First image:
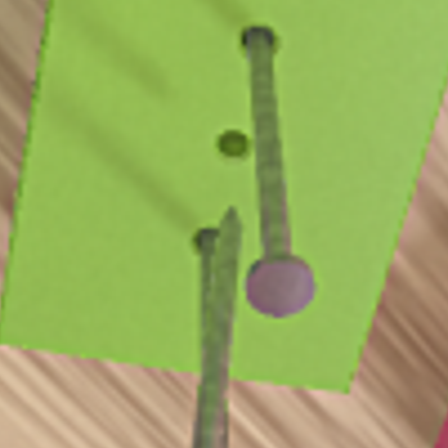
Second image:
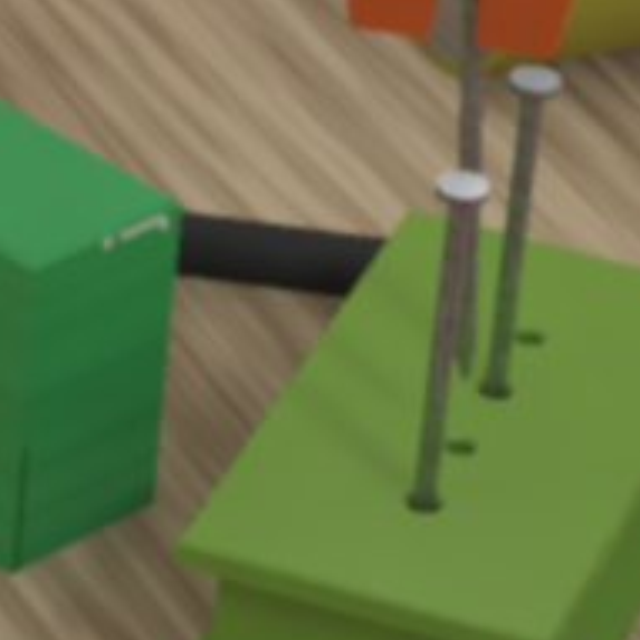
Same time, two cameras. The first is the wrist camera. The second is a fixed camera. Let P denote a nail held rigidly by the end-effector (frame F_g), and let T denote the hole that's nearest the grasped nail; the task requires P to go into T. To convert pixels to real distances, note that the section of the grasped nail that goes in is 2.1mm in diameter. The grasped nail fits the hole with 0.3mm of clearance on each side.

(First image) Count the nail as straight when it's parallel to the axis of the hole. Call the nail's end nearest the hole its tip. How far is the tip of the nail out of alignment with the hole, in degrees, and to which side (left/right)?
5 degrees, right
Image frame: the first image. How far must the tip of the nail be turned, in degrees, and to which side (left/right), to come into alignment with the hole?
5 degrees, left
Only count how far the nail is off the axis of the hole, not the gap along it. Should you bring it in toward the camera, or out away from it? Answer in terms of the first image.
In toward the camera
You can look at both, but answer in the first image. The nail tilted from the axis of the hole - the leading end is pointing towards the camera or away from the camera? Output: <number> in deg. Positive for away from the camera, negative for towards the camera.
+2
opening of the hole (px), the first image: [233, 146]
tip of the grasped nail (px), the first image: [232, 206]
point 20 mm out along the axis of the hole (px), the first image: [241, 291]
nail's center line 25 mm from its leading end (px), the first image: [210, 404]
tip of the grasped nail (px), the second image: [464, 381]
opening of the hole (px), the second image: [459, 444]
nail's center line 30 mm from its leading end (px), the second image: [472, 83]
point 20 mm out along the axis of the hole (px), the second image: [484, 256]
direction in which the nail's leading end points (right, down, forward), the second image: [0.02, 0.87, 0.49]
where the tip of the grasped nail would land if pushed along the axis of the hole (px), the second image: [455, 450]
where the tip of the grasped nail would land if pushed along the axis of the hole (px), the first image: [230, 157]
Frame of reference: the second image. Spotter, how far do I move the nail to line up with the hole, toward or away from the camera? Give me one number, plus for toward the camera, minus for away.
-1.0 mm
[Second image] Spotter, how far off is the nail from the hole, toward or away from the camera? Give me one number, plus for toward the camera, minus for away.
+1.0 mm
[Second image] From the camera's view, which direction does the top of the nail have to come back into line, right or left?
Right
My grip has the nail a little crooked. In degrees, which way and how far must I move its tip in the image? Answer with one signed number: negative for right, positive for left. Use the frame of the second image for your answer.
5°
